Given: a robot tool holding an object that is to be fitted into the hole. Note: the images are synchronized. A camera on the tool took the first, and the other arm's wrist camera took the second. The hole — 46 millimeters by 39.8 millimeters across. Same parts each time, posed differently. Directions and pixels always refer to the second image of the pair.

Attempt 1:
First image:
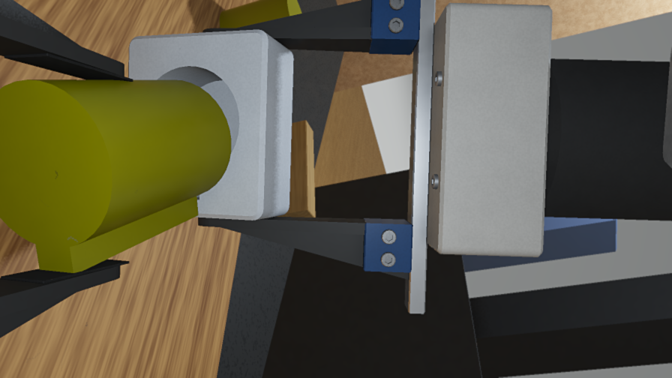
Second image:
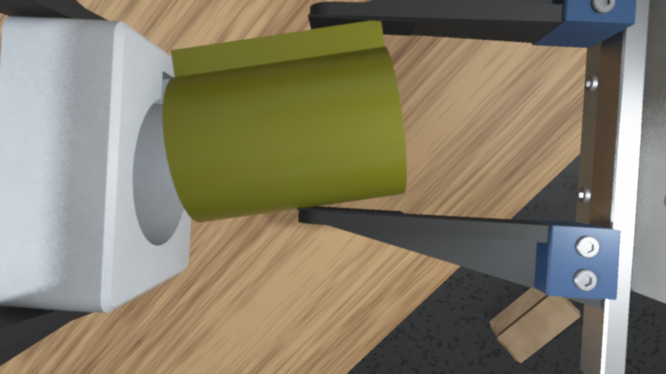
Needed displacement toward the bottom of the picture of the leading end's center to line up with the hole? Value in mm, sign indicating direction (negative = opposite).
6.1
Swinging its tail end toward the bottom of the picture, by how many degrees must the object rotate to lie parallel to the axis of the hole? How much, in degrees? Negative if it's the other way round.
11
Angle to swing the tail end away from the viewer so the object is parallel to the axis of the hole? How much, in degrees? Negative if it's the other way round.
-1
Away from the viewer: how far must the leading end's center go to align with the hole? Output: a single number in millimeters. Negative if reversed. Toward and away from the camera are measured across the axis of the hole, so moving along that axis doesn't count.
1.5
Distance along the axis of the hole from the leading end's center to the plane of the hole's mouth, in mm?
7.2 mm

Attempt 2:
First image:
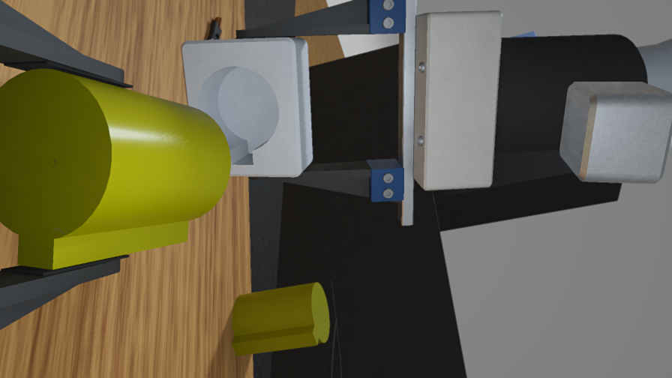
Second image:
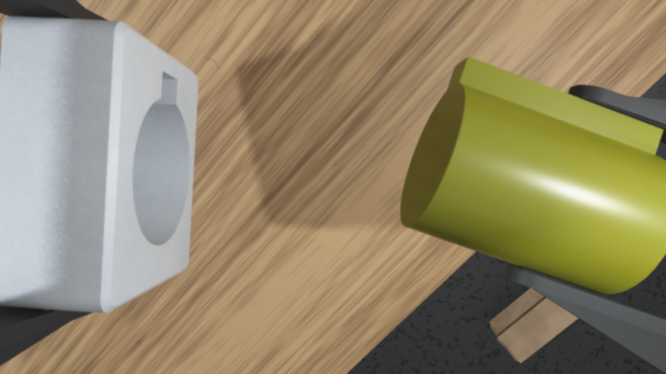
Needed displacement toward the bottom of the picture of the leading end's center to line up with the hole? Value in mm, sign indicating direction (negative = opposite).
8.3
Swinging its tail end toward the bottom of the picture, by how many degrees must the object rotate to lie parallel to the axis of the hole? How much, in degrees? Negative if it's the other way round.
-16
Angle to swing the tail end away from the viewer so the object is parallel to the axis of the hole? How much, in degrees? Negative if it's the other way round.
-5
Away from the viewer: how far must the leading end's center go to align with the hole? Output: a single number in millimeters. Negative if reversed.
4.5
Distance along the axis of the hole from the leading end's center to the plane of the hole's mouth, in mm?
69.9 mm

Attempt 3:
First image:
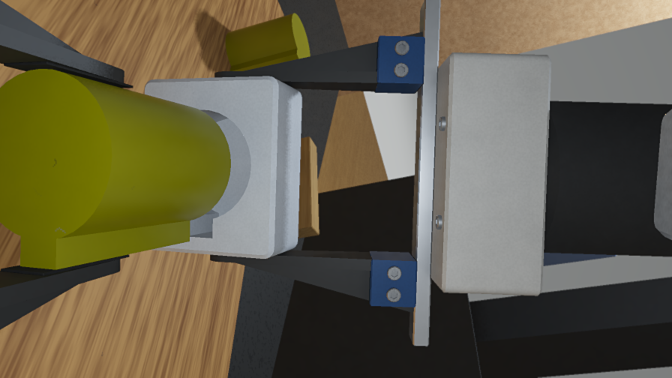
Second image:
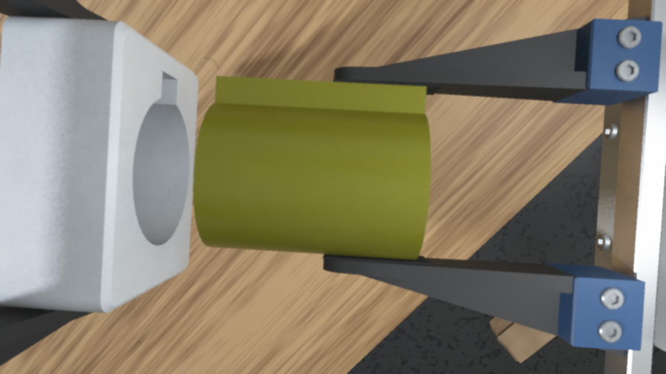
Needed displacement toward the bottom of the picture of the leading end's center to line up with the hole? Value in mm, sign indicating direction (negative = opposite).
0.0
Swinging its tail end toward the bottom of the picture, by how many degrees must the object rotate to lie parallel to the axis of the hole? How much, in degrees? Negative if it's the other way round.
0
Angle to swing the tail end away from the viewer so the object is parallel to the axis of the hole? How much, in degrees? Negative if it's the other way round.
0
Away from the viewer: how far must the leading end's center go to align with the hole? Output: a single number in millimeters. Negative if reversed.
0.0
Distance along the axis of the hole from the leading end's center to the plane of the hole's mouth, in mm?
13.9 mm

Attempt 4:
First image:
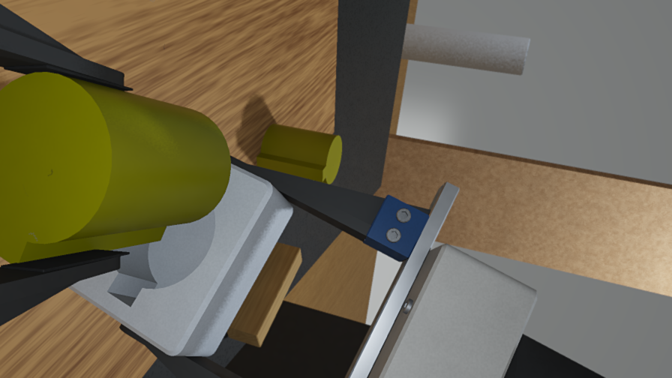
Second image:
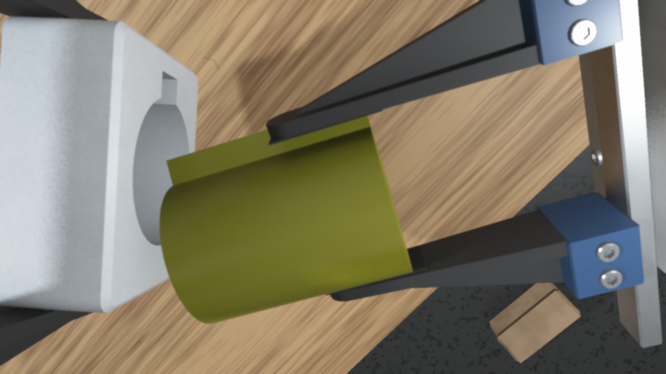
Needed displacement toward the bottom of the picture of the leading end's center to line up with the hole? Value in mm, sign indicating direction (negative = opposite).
-21.1
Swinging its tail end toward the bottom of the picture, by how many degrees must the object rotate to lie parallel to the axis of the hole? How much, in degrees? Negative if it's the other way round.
19
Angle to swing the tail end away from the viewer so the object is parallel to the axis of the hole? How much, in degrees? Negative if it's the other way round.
7
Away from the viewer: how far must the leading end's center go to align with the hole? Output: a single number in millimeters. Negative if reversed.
-2.5
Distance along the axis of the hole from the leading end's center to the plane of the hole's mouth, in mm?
10.0 mm
